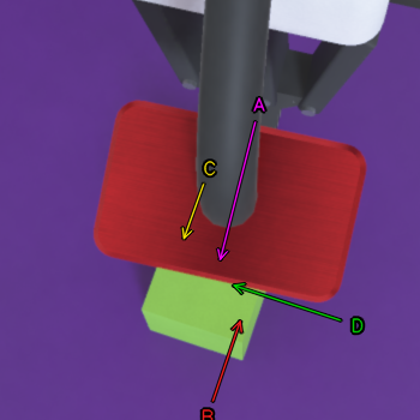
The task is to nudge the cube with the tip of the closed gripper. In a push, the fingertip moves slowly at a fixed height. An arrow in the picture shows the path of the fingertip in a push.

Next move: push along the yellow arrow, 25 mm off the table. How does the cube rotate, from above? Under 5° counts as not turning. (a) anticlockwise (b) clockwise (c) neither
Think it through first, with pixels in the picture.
The push goes from (203, 183) to (184, 238).
In the picture, it goes mostly down.
The center of mass is at (210, 288).
The push's line passes left of the center of mass.
Pushing down, left of the center of mass, turns it counterclockwise.
Answer: a
